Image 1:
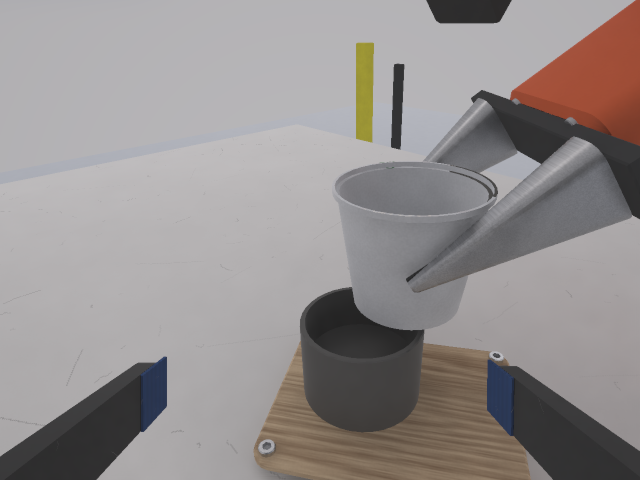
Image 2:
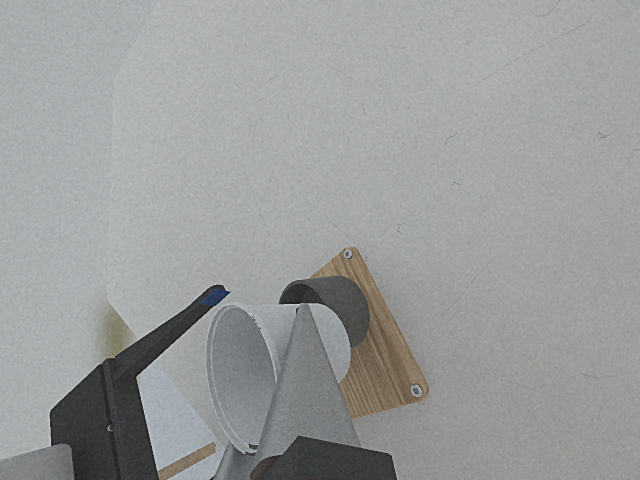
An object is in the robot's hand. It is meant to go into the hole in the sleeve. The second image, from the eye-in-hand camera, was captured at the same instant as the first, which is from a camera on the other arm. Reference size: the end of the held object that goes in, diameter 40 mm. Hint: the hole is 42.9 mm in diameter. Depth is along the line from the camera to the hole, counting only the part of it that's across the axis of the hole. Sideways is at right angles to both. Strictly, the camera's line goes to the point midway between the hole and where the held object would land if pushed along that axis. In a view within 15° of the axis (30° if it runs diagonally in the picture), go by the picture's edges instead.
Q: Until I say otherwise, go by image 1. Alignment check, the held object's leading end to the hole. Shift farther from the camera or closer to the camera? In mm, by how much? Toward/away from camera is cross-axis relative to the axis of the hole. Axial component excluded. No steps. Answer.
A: closer, 10 mm
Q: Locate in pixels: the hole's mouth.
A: (361, 319)
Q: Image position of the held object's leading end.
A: (405, 297)
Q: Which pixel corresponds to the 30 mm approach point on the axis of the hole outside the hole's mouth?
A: (361, 249)
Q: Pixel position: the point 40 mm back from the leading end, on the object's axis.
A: (411, 201)
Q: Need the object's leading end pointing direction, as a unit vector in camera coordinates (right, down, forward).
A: [0.04, 0.89, 0.45]
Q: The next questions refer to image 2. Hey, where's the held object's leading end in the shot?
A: (319, 343)
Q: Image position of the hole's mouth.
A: (302, 321)
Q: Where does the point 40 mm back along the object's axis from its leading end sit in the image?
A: (250, 369)
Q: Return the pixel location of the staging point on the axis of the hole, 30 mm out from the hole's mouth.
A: (256, 334)
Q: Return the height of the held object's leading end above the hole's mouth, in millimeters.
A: 4 mm
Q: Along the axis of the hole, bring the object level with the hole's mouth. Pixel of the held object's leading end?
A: (325, 341)
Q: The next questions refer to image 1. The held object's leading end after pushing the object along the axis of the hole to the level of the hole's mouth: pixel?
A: (404, 306)
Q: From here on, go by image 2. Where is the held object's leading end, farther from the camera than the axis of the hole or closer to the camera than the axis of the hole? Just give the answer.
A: closer
